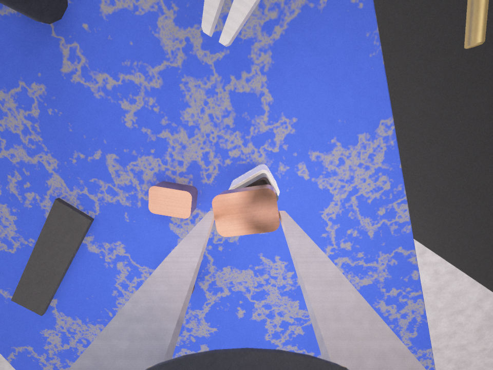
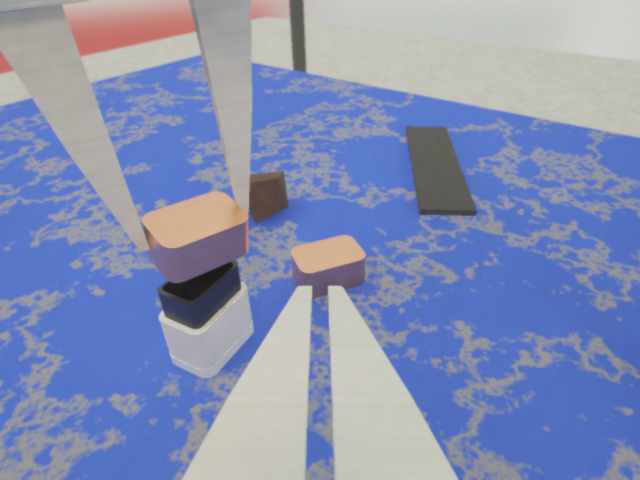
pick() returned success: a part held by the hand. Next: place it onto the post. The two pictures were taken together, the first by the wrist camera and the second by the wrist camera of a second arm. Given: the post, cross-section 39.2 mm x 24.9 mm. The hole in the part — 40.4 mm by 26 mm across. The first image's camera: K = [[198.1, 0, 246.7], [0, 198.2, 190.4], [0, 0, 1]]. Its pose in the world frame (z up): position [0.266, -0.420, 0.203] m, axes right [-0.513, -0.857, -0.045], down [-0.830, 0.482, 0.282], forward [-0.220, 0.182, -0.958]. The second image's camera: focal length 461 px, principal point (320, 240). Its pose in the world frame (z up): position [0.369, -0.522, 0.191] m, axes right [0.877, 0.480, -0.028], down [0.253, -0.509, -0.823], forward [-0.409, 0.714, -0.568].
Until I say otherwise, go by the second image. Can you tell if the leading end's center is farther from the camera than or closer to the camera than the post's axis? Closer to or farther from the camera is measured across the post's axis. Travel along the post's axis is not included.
farther

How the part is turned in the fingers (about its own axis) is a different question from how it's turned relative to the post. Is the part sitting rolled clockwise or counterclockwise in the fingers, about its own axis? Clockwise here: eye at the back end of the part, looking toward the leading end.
counterclockwise

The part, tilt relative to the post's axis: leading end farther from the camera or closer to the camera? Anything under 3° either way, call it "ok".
farther

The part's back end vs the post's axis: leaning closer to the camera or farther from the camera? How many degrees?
7° closer

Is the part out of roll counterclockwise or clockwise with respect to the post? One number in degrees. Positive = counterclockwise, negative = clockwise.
-21

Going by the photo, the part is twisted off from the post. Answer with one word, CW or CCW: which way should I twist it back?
CCW

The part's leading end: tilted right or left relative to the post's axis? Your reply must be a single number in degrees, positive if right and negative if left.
-6

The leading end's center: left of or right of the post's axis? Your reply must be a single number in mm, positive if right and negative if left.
3

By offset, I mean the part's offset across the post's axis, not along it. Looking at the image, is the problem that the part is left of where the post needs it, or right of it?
It's right of it.

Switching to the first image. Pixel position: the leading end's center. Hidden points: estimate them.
(248, 206)

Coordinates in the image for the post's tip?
(253, 198)

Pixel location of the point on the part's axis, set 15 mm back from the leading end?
(246, 210)

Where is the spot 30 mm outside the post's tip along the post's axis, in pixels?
(252, 212)

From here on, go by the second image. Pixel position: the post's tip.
(198, 275)

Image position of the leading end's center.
(199, 251)

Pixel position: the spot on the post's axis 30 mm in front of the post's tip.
(187, 227)

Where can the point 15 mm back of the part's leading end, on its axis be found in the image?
(197, 228)

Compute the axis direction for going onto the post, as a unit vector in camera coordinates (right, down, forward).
[0.03, 0.82, 0.57]

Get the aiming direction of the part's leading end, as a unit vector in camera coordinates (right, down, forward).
[-0.10, 0.77, 0.63]

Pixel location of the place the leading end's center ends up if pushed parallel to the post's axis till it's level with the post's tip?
(203, 271)

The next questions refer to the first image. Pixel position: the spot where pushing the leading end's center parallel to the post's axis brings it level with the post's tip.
(249, 200)
